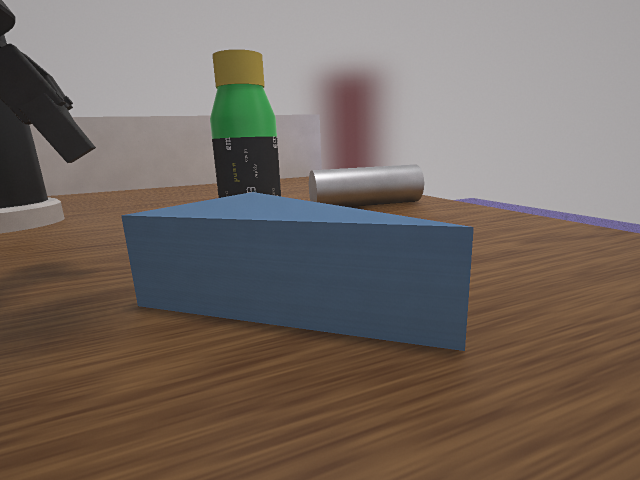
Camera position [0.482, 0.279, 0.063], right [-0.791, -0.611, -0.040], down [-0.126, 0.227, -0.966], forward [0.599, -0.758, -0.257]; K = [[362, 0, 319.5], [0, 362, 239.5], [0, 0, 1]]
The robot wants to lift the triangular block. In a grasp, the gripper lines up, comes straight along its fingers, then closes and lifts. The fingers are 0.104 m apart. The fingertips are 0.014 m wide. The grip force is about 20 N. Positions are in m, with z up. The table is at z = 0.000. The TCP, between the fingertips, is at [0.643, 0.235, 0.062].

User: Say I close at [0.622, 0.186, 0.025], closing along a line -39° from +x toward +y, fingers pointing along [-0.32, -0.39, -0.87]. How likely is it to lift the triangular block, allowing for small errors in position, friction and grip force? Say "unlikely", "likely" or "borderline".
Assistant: borderline
